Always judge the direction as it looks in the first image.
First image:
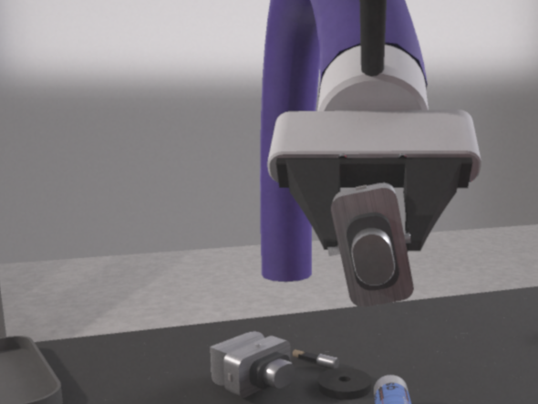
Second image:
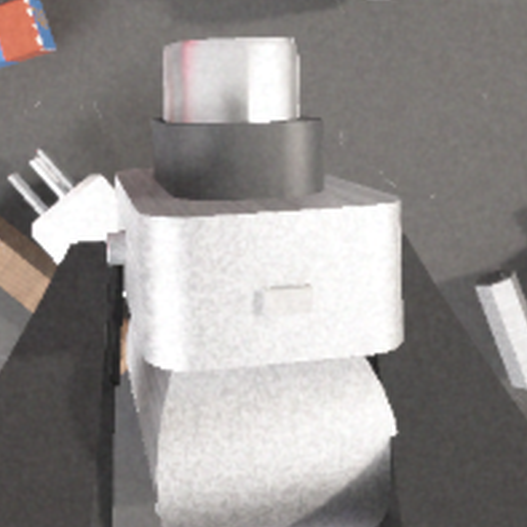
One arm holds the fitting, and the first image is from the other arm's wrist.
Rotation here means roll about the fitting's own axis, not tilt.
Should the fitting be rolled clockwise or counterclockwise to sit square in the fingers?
Clockwise

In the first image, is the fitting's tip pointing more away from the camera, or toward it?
Toward
